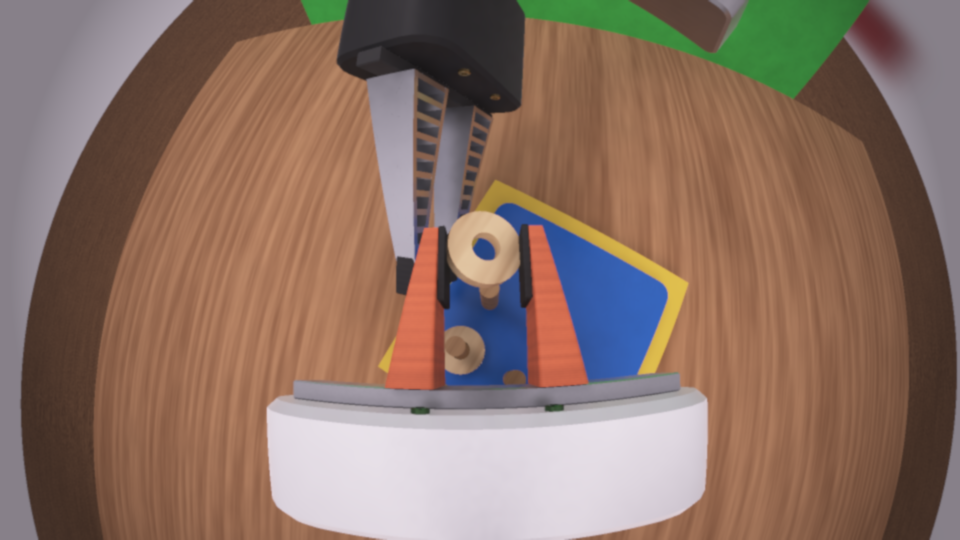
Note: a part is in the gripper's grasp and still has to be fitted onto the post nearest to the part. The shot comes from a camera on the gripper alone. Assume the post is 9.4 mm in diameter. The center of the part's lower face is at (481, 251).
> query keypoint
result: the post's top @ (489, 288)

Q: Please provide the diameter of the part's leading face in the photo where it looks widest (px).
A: 75
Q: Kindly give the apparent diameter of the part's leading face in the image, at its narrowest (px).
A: 66
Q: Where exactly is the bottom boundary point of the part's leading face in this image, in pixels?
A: (481, 288)
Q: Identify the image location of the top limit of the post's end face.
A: (489, 278)
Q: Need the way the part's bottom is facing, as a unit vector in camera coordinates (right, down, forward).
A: [-0.31, 0.30, 0.90]
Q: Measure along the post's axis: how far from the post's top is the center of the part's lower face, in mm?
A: Hard to tell from nearly end-on: probably 33 to 50 mm. A look from the side would help.
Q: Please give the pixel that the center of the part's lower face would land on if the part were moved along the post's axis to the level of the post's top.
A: (484, 285)
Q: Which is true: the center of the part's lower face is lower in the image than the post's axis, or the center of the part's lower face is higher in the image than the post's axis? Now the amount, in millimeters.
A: 1 mm higher
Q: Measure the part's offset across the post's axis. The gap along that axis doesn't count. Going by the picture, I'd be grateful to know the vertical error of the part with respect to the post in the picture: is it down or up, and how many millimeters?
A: Up, 1 mm
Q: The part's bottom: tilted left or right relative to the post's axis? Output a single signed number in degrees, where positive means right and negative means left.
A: -20
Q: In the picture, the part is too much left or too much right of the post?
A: Too much left
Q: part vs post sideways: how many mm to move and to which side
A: 2 mm, right
